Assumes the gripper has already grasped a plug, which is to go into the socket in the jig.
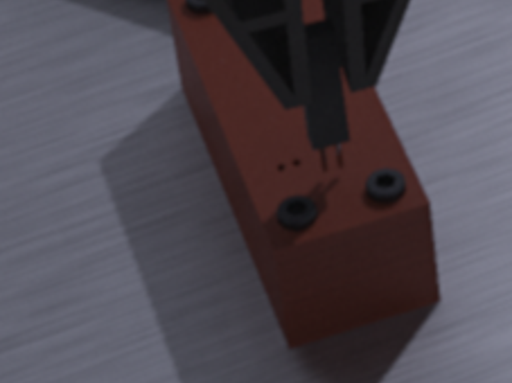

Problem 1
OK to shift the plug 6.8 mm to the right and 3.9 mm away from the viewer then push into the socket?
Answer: No. That move goes the wrong way. Tilt the plug's top 5° toward the viewer, pivoting on its lower end. Twist it 3° anticlockwise, as seen from its top. Shift the plug 6.8 mm to the left and 3.9 mm away from the viewer. Then slide it straight in.
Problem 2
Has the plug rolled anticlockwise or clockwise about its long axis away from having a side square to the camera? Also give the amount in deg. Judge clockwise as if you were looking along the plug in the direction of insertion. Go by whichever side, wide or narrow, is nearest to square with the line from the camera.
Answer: Unclear from this view: probably between 14° clockwise and 19° anticlockwise. A closer look or another angle would help.
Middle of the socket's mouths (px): [288, 164]
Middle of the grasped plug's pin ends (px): [333, 168]
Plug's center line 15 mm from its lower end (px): [322, 94]
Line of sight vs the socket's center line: 45°
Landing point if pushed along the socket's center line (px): [334, 175]
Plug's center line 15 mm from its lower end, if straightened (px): [324, 100]
